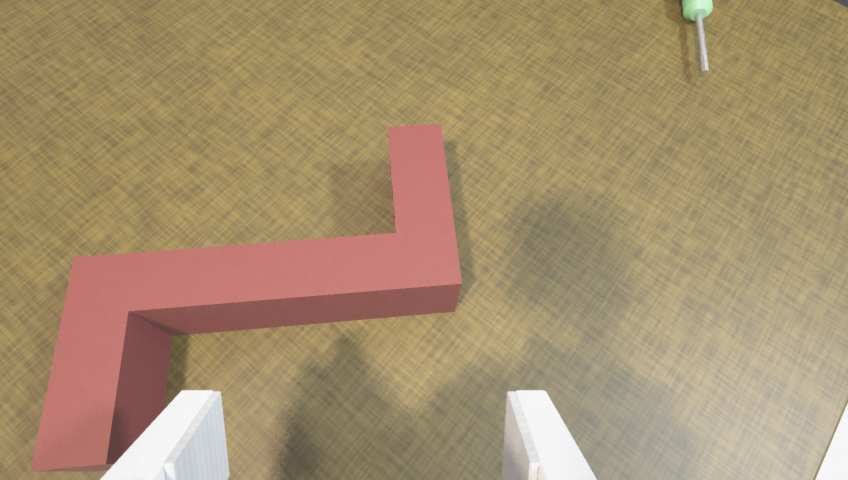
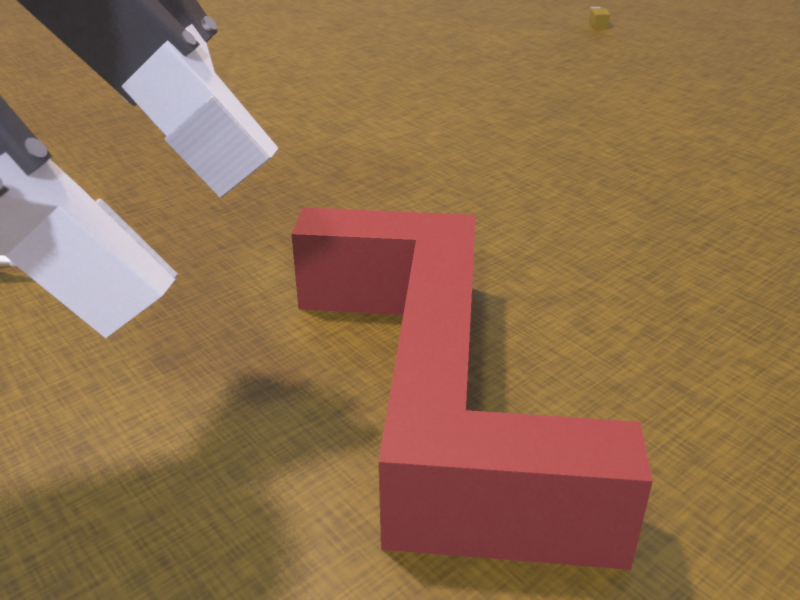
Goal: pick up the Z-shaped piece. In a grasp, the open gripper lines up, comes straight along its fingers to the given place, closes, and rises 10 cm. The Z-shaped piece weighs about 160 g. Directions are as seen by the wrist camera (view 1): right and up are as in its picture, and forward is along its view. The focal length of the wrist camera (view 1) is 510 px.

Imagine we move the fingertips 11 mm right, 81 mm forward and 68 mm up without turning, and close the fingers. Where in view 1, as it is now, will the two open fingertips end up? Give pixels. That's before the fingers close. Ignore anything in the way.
(338, 174) and (500, 176)

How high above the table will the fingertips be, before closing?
36 mm

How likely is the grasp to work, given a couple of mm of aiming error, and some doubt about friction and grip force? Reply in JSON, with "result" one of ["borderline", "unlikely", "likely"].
{"result": "likely"}

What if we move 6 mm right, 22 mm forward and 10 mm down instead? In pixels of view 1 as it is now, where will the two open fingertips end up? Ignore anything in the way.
(279, 439) and (512, 439)

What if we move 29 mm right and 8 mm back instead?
(352, 448) and (650, 448)
